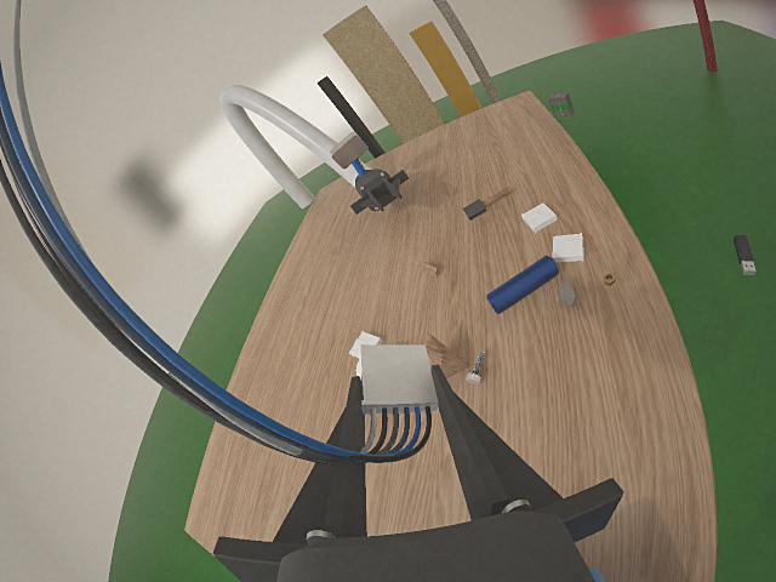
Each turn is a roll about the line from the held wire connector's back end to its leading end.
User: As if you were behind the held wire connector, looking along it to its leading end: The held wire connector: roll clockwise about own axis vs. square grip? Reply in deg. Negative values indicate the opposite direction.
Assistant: 13

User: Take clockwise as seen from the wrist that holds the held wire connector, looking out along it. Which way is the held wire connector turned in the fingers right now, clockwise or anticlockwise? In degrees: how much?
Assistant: clockwise, 13 degrees

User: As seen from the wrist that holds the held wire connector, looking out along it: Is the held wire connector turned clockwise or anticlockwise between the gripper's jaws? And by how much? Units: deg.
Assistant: clockwise, 13 degrees

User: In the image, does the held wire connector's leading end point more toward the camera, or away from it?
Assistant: away
